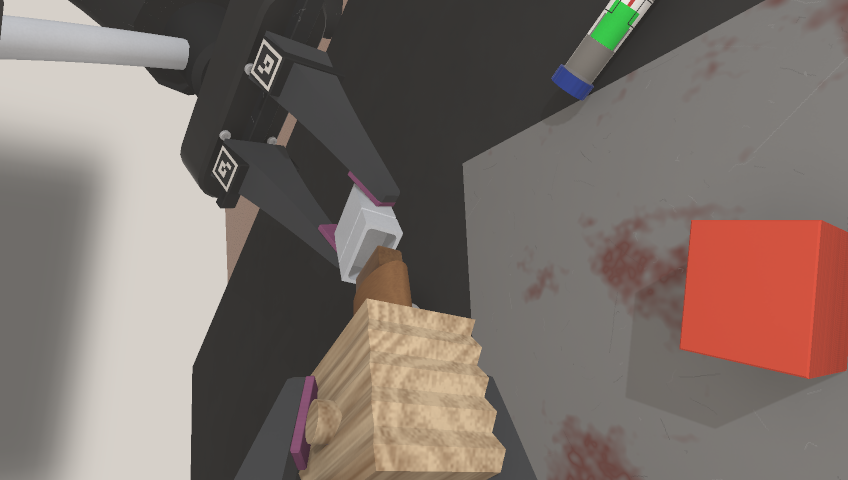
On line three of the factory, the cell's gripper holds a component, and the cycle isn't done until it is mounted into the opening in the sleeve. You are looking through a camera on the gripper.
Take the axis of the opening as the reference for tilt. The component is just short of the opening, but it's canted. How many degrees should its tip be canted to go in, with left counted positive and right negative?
+9.7°
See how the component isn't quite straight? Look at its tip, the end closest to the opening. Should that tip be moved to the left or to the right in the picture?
Left
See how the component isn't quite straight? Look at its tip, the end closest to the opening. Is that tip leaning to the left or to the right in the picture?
Right
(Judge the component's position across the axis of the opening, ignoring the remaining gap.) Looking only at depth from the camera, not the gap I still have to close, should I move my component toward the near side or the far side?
Toward the far side.
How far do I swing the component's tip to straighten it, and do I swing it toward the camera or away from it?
16.3°, away from the camera
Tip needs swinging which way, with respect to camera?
Away from the camera.
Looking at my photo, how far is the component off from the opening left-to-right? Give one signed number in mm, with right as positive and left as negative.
+1 mm
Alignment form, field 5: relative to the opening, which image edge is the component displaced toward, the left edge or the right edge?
Right edge
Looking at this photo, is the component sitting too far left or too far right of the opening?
It's sitting too far right.
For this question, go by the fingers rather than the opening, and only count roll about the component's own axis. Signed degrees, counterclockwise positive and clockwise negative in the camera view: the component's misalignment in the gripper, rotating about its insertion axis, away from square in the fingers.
-28.1°
